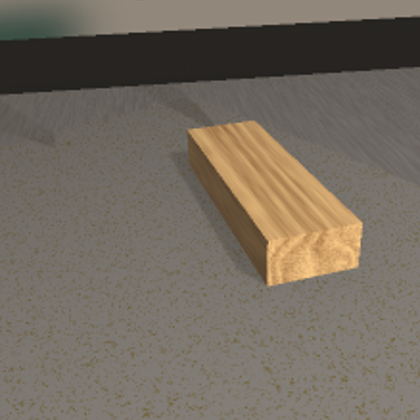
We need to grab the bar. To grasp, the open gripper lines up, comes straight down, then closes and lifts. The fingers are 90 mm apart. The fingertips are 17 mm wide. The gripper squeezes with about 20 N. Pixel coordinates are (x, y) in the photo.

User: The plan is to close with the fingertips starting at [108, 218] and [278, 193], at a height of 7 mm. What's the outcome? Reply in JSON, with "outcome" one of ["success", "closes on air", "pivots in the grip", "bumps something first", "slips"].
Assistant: {"outcome": "bumps something first"}
